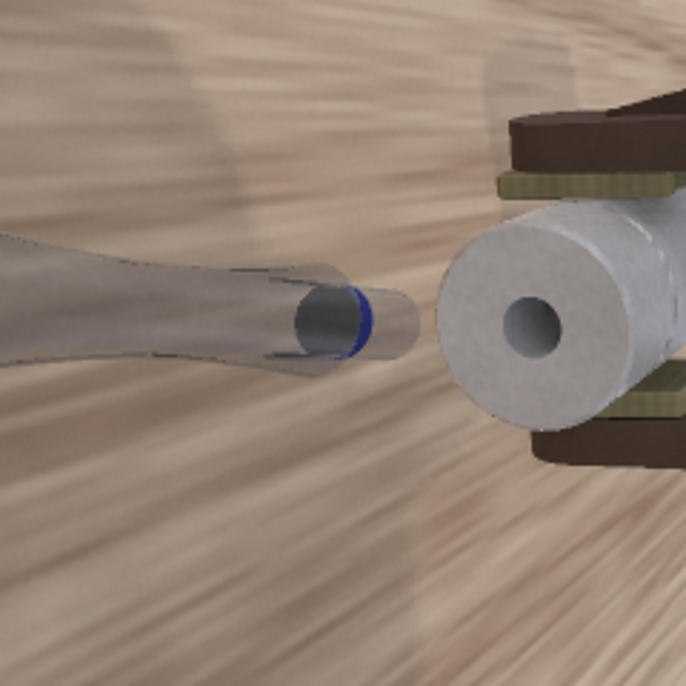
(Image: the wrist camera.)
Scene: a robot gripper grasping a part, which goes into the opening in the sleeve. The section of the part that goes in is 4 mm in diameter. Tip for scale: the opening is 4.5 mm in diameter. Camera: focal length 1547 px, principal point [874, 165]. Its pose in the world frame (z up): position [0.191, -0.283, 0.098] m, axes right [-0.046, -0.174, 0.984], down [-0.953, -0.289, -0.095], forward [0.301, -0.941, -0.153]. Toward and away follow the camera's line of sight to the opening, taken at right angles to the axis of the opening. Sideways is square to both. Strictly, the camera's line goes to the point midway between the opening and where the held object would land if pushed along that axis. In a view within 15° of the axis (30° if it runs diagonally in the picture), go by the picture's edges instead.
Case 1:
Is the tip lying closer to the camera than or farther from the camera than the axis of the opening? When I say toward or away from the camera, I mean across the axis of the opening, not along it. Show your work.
Tip at [390, 325], opening at [531, 327]
Gap along the axis ≈ 23.0 mm
Pushed straight in, it lands at [556, 247]
Its miss has a component of 59.4 px closer to the camera
Scale that way ≈ 12.89 px/mm
Offset = 59.4 / 12.89 = 4.6 mm
So: closer
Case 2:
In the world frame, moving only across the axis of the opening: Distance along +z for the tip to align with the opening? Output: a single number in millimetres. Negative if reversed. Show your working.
Move down in the image ≈ 4.2 mm, along [-0.86, -0.36, 0.36]
Move farther from the camera ≈ 4.6 mm, along [-0.31, -0.21, -0.93]
z: 4.2 × 0.36 + 4.6 × -0.93 = -2.8 mm
So: -2.8
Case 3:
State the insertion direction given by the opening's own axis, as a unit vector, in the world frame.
[0.41, -0.91, 0.07]
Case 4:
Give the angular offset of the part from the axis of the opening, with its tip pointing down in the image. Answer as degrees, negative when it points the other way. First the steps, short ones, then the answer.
Tip at [390, 325]
20 mm back along its center line: [133, 309]
If it were straight, that would be at [157, 434]
The difference has a component of 122.6 px up in the image
At about 22.98 px/mm, that's 122.6 / 22.98 = 5.3 mm
Its back end leans asin(5.3 / 20) = 15° that way, so its tip points down in the image
So: 15
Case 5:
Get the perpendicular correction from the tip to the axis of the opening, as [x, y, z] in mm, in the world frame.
[-5.0, -2.5, -2.7]
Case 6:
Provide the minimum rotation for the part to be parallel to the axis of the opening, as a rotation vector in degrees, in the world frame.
[1, 2, 16]
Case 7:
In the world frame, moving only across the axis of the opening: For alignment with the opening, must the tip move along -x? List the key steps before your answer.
Move down in the image ≈ 4.2 mm, along [-0.86, -0.36, 0.36]
Move farther from the camera ≈ 4.6 mm, along [-0.31, -0.21, -0.93]
x: 4.2 × -0.86 + 4.6 × -0.31 = -5.0 mm
So: yes
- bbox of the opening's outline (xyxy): [502, 297, 561, 358]
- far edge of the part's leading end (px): [361, 339]
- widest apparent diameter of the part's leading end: 71 px
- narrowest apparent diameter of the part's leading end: 62 px
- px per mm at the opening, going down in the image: 14.0
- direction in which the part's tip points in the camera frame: [0.26, 0.13, 0.96]
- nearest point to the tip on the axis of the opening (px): [361, 424]
